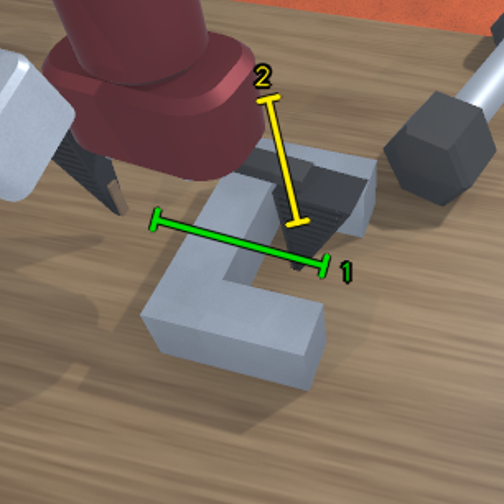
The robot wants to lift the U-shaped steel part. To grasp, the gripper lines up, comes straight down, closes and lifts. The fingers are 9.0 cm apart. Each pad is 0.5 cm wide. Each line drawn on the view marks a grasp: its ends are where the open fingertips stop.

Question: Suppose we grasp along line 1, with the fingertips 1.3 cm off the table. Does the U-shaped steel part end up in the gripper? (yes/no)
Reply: yes
